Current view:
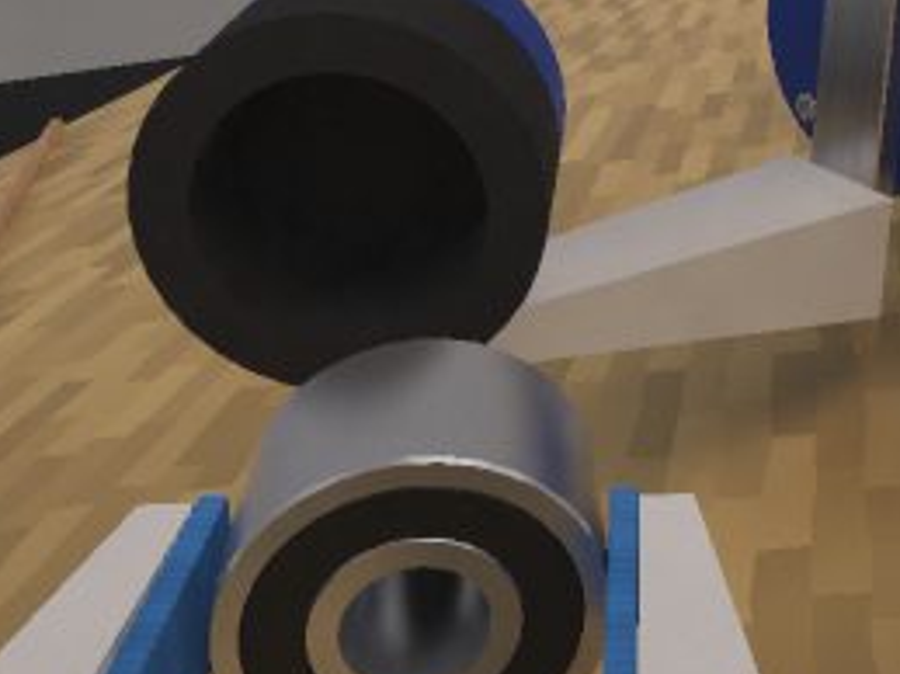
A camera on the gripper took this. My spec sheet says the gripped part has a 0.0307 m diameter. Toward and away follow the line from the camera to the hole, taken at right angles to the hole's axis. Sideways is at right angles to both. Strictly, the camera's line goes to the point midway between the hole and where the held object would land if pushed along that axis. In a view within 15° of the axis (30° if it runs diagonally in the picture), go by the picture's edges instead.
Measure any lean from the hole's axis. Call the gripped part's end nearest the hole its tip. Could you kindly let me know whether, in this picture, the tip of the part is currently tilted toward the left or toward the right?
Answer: The tip is tilted toward the left.
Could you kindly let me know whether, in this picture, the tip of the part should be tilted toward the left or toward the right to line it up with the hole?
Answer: The tip should be tilted toward the right.
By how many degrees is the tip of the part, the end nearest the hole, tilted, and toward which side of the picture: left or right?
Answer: 7.7° to the left
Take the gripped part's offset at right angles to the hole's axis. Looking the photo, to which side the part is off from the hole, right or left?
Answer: Right
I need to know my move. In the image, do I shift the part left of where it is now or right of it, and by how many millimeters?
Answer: Left of it, 17.0 mm
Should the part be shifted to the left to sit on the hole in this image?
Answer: Yes
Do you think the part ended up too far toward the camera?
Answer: No
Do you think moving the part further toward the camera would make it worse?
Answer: No
